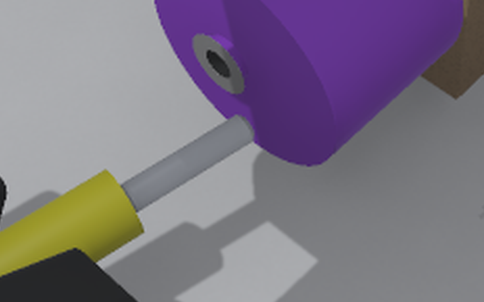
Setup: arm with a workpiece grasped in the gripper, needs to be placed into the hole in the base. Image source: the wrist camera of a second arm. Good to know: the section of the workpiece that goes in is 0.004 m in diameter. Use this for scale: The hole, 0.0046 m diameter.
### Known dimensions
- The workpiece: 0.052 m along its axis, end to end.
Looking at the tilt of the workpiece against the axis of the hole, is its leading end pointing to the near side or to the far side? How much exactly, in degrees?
near side, 9°
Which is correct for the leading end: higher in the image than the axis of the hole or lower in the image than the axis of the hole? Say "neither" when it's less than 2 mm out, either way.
lower
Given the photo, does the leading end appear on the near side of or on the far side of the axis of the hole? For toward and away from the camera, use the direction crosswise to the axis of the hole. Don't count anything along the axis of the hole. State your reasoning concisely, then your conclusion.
Leading end at (248, 125), hole at (218, 64)
Gap along the axis ≈ 4.6 mm
Pushed straight in, it lands at (273, 104)
Its miss has a component of 16.9 px to the near side
Scale that way ≈ 3.07 px/mm
Offset = 16.9 / 3.07 = 5.5 mm
Answer: near side
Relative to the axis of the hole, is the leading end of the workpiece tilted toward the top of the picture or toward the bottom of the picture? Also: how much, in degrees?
down, 9°
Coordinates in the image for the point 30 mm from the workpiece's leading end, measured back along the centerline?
(36, 254)
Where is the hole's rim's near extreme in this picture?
(223, 59)
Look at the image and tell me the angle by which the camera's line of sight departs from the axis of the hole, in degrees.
67°
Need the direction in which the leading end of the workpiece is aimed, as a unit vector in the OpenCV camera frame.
[0.81, -0.49, 0.32]
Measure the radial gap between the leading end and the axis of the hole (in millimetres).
10.2 mm
